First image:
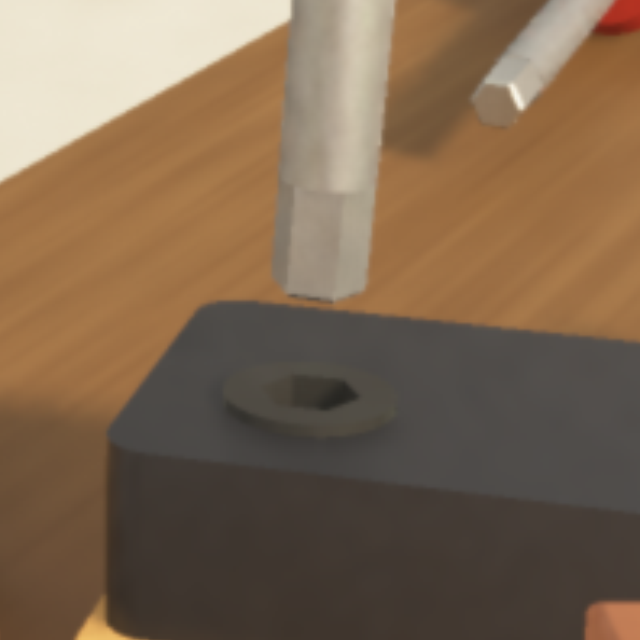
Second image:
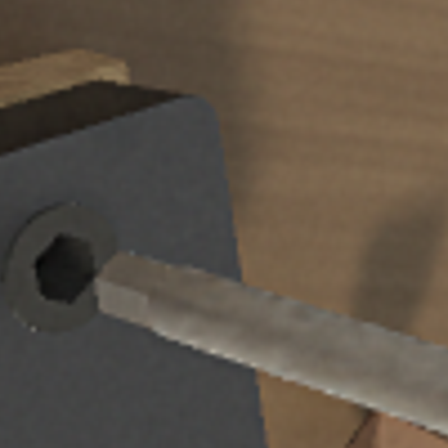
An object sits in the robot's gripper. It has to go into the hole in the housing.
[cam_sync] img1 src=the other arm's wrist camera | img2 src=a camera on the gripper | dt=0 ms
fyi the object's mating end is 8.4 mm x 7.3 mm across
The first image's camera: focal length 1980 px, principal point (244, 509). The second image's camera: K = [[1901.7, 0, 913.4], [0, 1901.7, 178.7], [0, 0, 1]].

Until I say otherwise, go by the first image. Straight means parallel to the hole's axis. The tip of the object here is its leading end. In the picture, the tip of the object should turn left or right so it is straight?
right
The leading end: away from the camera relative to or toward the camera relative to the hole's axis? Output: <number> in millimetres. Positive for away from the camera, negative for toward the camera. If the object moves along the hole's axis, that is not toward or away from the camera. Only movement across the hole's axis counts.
0.1
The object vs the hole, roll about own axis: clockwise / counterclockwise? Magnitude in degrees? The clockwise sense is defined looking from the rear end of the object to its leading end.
0°
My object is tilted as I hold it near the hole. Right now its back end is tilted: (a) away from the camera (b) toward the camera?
b
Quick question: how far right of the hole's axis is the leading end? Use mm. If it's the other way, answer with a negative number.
0.2
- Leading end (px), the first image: (317, 287)
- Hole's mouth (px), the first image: (310, 392)
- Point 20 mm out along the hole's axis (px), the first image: (322, 171)
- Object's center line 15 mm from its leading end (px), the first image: (332, 119)
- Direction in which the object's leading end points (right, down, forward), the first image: [-0.07, 0.89, 0.46]
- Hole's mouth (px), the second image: (65, 269)
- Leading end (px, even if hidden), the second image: (121, 283)
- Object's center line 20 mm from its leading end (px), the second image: (237, 321)
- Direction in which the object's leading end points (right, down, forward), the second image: [-0.85, -0.19, 0.49]
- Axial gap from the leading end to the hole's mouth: 9.7 mm
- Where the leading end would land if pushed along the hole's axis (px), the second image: (66, 269)
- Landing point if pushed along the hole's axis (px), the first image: (311, 391)
